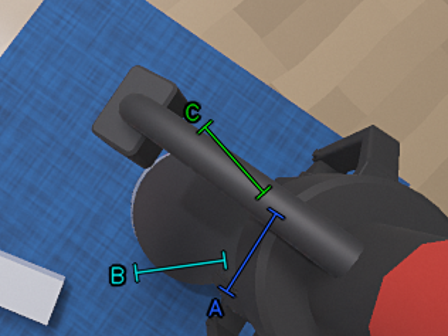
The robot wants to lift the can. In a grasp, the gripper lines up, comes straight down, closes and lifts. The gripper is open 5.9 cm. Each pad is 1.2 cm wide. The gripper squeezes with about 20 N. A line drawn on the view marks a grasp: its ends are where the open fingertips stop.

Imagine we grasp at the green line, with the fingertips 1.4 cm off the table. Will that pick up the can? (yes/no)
no
